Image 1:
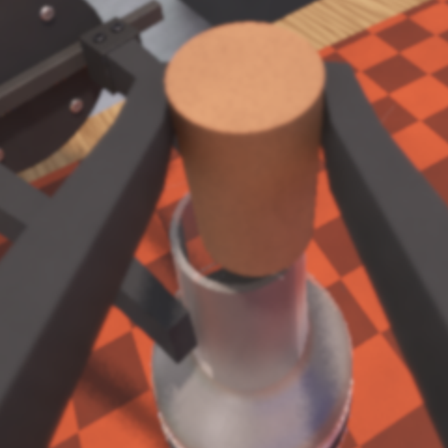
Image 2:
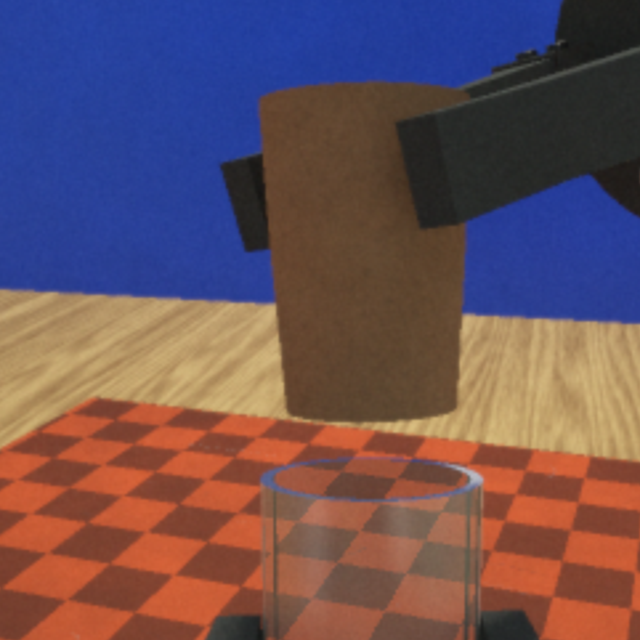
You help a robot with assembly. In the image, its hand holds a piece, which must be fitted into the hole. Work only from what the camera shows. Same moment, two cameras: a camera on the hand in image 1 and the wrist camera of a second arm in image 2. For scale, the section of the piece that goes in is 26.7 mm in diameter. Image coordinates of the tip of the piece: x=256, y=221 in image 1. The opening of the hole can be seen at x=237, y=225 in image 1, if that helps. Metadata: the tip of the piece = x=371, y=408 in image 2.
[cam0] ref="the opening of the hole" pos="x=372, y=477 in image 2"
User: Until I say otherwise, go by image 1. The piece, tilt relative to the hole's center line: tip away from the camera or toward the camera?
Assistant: Toward
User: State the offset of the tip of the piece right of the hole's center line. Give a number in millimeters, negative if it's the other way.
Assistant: 4.2
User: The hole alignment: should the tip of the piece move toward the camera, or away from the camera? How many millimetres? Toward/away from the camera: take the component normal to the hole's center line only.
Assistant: 5.3 mm away
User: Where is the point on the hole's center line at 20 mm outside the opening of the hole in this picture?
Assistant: x=230, y=167
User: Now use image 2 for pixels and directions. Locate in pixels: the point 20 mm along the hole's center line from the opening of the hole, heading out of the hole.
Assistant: x=372, y=329
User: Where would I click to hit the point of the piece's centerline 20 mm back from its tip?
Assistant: x=368, y=264
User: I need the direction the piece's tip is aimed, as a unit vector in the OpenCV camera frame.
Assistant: [0.02, 0.98, 0.18]
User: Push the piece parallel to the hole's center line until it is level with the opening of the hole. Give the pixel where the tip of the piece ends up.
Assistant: x=371, y=467
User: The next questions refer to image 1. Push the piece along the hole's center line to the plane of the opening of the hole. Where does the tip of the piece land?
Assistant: x=258, y=245
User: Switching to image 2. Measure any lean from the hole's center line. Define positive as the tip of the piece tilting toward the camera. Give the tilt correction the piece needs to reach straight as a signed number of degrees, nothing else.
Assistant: 2
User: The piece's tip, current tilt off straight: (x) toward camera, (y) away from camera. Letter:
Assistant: y
